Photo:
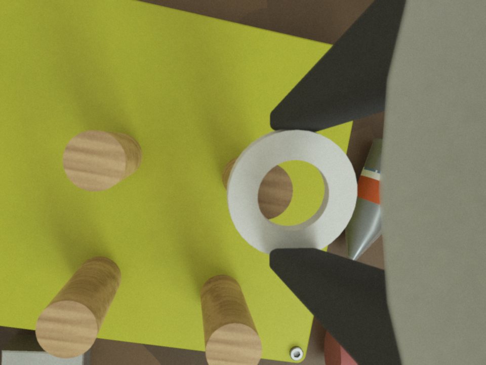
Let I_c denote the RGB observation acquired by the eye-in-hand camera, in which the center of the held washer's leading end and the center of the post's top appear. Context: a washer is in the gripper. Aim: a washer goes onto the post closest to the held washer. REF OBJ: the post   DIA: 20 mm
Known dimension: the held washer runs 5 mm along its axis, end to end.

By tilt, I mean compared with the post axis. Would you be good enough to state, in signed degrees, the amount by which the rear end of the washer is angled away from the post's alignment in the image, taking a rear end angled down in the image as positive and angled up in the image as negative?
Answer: +8°
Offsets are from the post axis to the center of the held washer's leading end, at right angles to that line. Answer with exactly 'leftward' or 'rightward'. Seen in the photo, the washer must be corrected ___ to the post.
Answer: leftward
